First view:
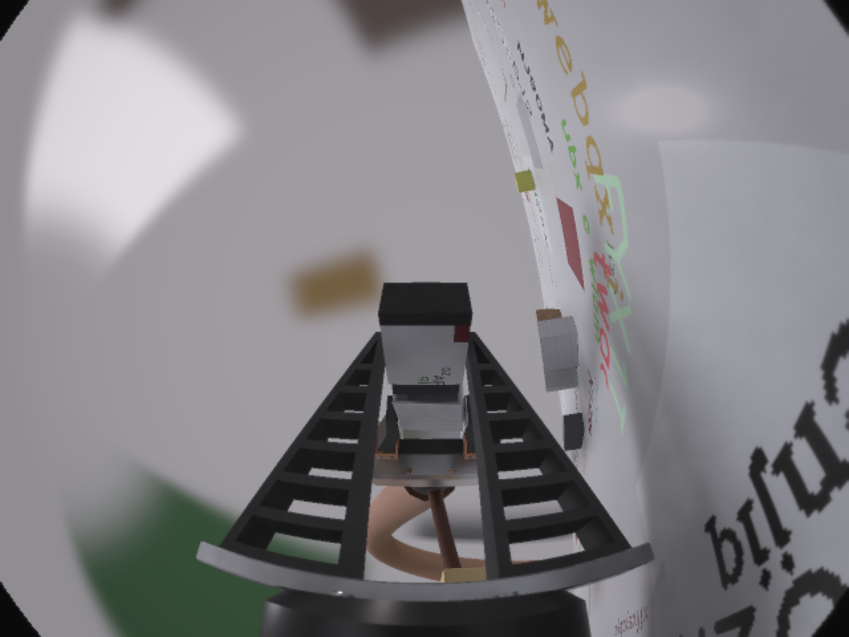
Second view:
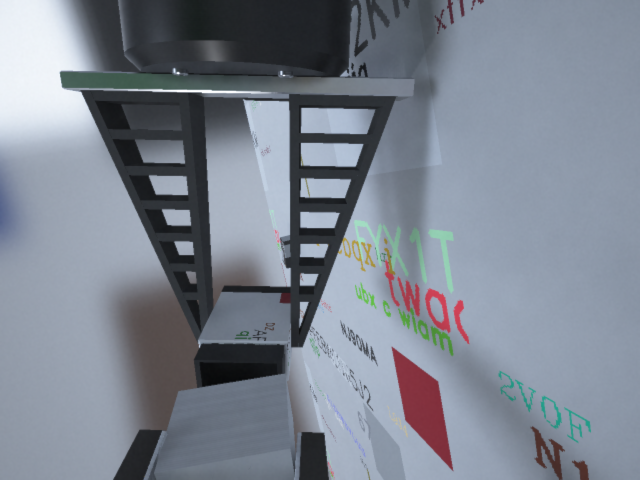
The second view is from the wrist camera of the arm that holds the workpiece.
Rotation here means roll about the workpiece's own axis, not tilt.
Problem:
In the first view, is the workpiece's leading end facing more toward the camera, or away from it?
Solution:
Toward
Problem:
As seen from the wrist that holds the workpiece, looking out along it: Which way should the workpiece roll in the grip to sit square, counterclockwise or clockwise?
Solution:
Clockwise
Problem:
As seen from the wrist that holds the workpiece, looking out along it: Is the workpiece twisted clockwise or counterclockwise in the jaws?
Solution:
Counterclockwise
